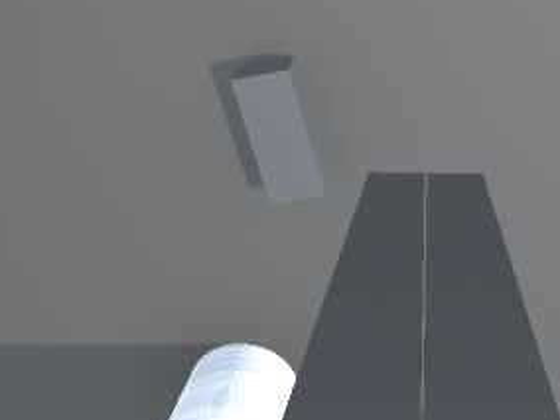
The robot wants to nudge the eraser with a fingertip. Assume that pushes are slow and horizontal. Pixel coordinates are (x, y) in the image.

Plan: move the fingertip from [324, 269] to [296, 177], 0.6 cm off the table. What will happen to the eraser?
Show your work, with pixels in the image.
In the image, it goes mostly up.
The center of mass is at [282, 131].
The push's line passes through the center of mass.
Pushing up, through the center of mass, slides it with almost no turn.
Answer: It slides along with almost no turn.
